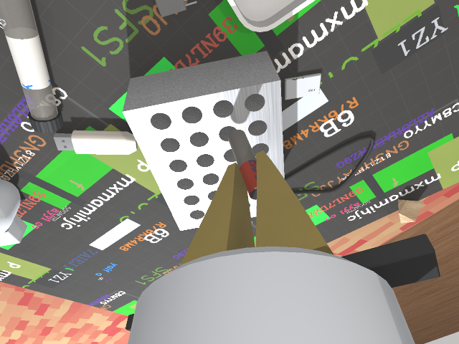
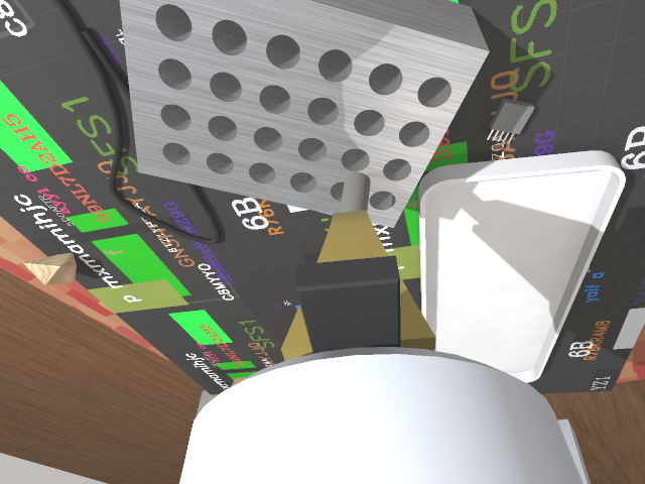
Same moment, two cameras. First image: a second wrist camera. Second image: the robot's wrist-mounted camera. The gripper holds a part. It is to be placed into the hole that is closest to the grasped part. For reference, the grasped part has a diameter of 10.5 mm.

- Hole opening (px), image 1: (228, 133)
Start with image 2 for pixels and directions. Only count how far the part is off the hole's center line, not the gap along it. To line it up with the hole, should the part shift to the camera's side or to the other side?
the camera's side
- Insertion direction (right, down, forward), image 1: [-0.11, -0.70, 0.70]
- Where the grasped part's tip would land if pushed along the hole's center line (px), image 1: (235, 129)
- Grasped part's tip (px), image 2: (357, 180)
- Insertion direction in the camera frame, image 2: [0.06, -0.75, 0.66]
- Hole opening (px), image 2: (355, 160)
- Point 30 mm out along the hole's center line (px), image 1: (234, 168)
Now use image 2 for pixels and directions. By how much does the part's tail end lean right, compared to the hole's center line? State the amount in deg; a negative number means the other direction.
-4.9
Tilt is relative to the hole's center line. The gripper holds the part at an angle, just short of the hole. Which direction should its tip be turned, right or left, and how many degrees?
Left, 4.9 degrees
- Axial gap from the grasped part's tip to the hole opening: 7 mm
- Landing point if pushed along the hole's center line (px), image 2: (357, 169)
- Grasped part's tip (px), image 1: (236, 136)
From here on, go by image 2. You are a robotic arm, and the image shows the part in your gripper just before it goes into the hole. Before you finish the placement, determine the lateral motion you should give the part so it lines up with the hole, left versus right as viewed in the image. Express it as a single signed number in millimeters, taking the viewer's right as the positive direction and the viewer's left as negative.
-1 mm
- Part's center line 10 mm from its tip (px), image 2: (355, 199)
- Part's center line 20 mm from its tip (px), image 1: (246, 159)
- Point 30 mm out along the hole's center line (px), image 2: (354, 212)
